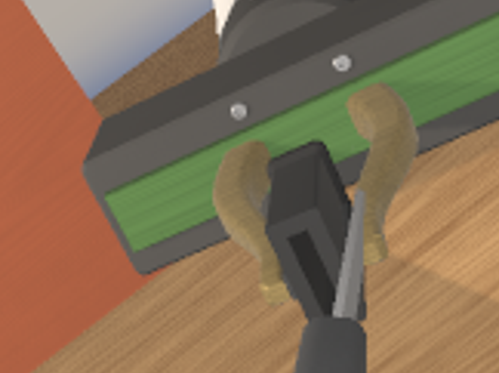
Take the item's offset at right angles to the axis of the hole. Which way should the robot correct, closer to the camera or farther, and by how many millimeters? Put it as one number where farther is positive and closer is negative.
+18.8 mm
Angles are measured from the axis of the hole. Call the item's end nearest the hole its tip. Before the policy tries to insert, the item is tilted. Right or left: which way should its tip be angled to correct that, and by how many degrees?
Left, 5 degrees
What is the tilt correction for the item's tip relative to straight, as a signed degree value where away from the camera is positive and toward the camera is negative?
+3°
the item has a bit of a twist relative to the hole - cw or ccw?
cw
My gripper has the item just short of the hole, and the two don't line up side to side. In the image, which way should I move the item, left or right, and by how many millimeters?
Left, 9.7 mm
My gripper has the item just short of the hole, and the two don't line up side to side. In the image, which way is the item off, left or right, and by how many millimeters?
Right, 9.7 mm
